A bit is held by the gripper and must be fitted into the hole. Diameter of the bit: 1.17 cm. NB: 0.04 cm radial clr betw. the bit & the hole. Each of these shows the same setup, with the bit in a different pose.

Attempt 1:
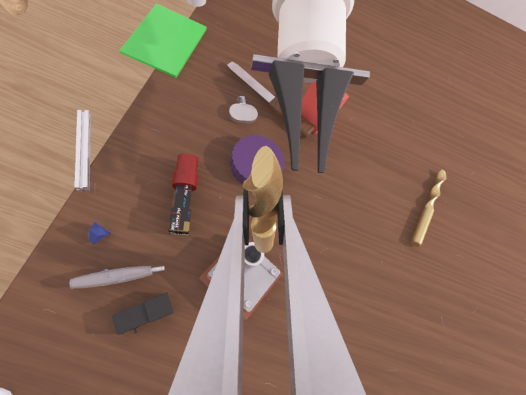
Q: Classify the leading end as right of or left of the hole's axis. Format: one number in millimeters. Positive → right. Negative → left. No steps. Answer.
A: 0

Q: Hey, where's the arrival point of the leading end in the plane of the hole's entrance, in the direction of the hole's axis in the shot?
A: (253, 253)

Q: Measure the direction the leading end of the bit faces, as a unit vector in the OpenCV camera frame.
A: [0.01, 0.30, 0.95]

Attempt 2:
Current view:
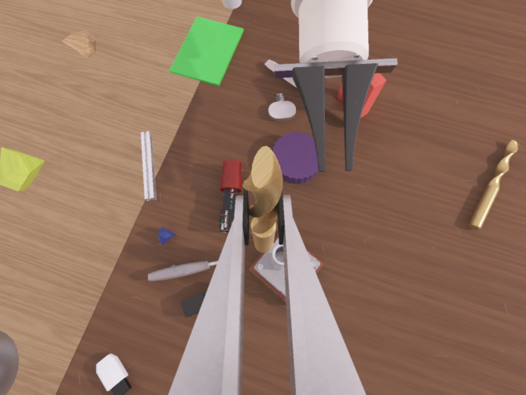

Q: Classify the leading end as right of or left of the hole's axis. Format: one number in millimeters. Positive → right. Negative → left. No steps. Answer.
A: -15

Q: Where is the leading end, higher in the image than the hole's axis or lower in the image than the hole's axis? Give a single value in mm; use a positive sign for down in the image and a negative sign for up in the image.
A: 1

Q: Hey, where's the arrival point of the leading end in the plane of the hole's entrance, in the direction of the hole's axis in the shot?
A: (264, 254)

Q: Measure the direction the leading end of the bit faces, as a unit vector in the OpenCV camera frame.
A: [0.01, 0.30, 0.95]
